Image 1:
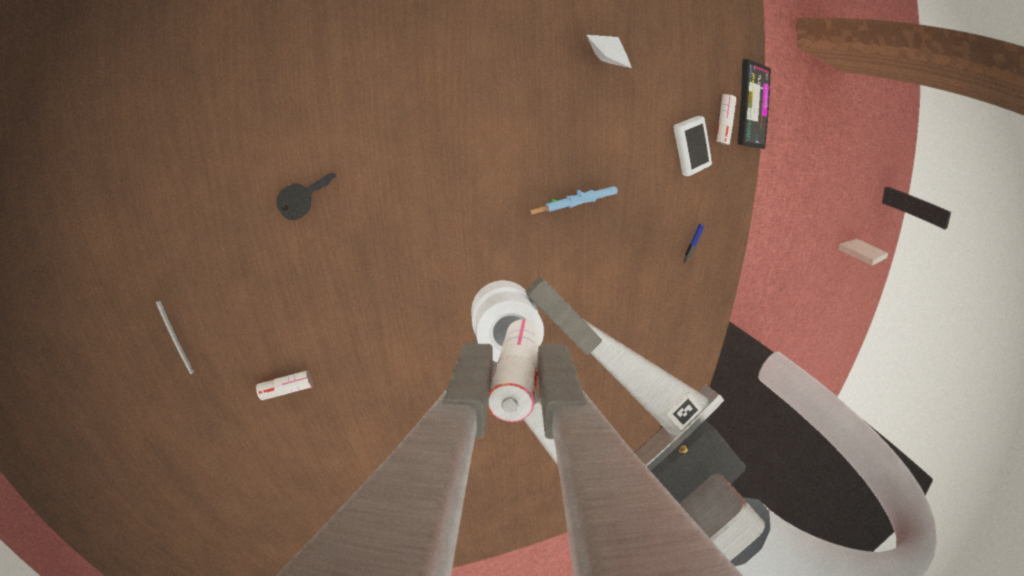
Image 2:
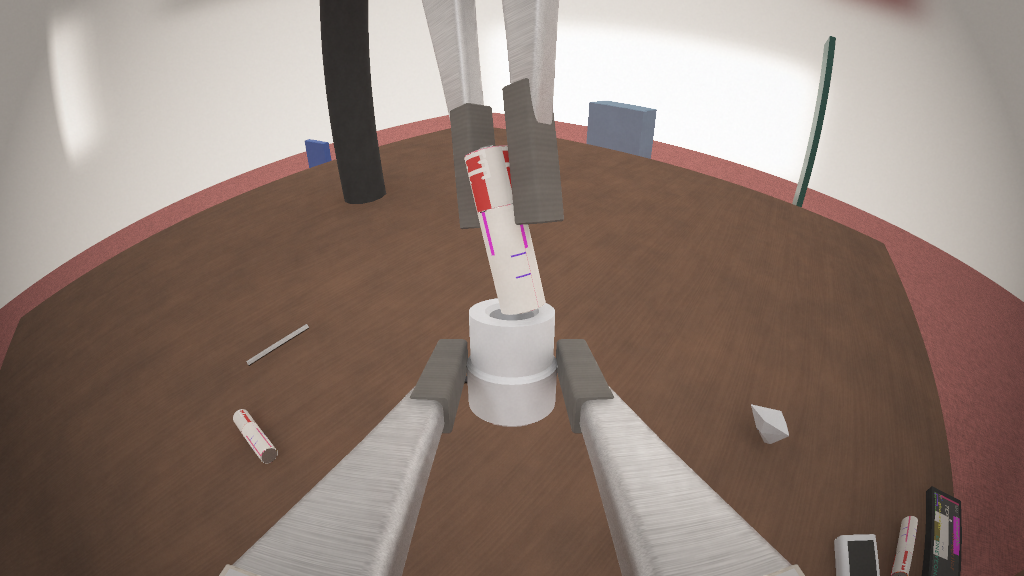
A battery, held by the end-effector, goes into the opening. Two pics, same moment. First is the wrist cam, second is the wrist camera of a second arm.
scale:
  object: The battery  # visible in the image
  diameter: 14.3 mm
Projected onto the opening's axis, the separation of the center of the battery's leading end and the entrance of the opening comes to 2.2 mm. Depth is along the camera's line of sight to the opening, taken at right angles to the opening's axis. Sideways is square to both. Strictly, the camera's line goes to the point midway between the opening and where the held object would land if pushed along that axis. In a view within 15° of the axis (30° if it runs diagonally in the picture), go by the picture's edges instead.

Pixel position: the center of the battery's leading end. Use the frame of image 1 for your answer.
(523, 334)
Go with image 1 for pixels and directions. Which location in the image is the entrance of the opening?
(510, 333)
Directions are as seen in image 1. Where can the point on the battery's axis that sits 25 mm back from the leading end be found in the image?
(518, 363)
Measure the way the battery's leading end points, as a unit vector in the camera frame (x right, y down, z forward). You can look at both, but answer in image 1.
[0.11, -0.30, 0.95]
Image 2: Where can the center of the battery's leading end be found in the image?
(523, 308)
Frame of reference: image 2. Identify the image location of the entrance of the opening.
(512, 310)
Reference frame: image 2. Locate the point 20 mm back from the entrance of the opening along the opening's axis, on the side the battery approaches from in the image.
(512, 250)
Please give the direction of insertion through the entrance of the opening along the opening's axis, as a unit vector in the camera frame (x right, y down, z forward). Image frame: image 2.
[0.00, 0.96, 0.28]
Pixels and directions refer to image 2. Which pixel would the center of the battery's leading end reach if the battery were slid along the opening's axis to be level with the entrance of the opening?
(523, 314)
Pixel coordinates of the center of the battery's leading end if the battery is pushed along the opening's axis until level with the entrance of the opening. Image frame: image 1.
(523, 333)
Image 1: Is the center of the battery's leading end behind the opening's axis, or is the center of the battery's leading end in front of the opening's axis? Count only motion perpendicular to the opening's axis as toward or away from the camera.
behind
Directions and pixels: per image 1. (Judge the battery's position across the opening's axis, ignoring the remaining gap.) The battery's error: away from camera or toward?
Away from the camera.
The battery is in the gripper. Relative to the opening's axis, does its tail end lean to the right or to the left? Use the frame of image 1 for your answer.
left
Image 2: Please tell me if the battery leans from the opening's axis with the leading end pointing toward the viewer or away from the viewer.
toward
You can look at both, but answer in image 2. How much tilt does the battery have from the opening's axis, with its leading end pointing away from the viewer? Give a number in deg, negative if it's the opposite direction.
-5
